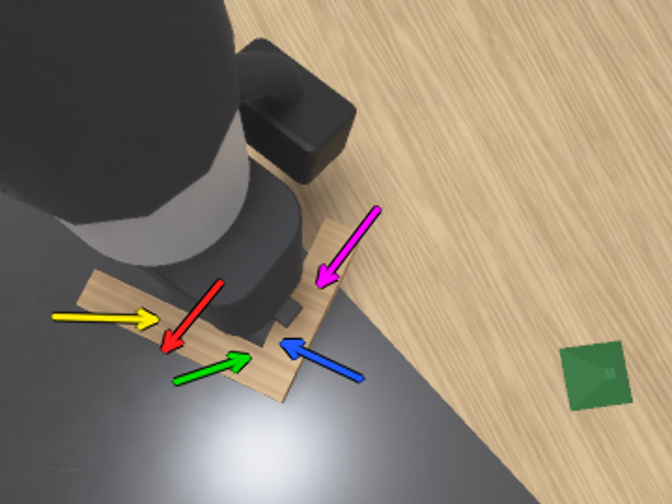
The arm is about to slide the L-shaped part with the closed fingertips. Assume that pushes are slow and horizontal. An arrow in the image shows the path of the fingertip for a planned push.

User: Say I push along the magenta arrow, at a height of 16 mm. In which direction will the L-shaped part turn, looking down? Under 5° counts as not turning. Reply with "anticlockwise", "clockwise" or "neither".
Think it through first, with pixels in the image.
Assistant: The push goes from (377, 209) to (320, 284).
In the image, it goes mostly down.
The center of mass is at (239, 321).
The push's line passes right of the center of mass.
Pushing down, right of the center of mass, turns it clockwise.
Answer: clockwise
